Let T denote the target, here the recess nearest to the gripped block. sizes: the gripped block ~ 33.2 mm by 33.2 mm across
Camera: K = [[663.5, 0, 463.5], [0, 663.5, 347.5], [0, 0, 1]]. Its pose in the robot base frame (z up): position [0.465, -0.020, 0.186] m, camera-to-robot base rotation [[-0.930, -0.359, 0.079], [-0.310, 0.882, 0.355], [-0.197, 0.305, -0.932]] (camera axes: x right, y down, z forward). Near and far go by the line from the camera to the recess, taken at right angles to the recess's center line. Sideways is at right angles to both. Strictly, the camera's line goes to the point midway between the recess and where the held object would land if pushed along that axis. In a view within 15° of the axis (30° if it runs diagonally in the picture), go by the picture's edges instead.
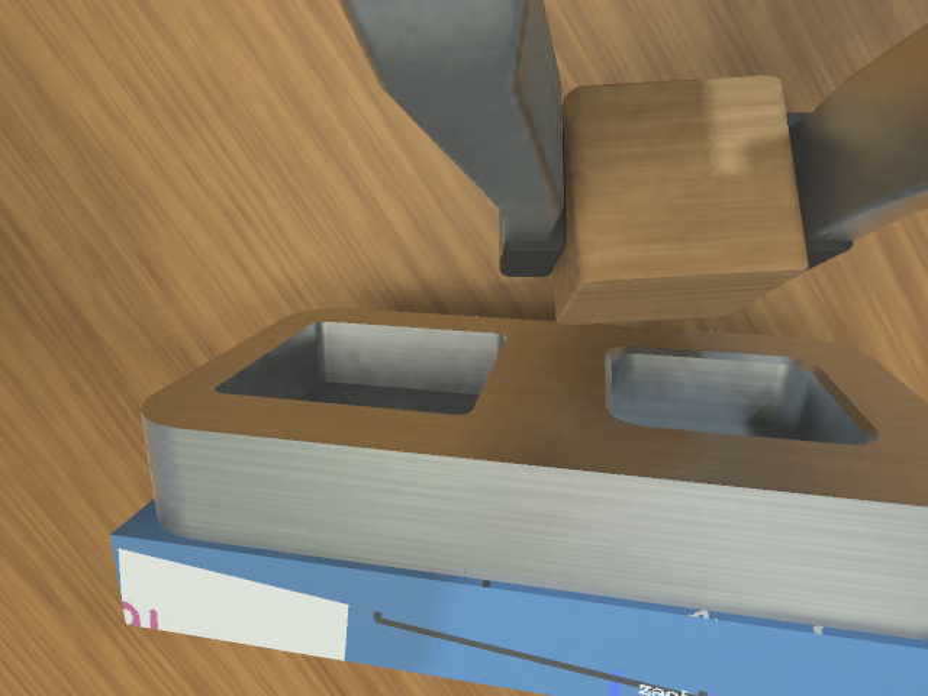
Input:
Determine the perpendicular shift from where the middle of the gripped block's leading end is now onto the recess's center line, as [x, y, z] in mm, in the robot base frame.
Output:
[-10.8, -3.5, -3.5]

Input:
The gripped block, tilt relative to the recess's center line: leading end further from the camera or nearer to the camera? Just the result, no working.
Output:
Nearer

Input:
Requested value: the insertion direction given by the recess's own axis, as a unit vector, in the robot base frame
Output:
[-0.31, 0.95, 0.00]

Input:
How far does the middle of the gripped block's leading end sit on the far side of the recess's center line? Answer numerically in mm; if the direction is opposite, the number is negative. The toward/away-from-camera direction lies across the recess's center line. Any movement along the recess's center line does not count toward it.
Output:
-5

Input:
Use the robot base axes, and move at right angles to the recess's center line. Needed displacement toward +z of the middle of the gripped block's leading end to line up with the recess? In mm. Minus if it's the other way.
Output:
-3

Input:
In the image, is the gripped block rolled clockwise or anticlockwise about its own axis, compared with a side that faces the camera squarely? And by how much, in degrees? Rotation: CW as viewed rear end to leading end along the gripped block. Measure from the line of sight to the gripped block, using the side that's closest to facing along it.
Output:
Anticlockwise, 17.6°

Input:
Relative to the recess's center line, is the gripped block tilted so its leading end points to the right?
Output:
Yes

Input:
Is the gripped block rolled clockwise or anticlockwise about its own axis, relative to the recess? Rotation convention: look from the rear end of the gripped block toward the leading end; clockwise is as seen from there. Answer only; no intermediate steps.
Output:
Anticlockwise
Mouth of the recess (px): (722, 386)
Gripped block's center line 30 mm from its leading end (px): (647, 133)
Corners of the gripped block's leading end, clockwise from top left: (587, 281), (811, 268), (725, 316), (557, 325)
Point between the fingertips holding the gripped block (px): (647, 215)
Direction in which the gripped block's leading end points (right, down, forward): [0.06, 0.98, -0.17]
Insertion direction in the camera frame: [-0.01, 0.95, 0.31]
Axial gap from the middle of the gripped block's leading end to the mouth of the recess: 16 mm
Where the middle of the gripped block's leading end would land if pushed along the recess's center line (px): (656, 388)
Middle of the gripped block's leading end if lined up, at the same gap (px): (734, 300)
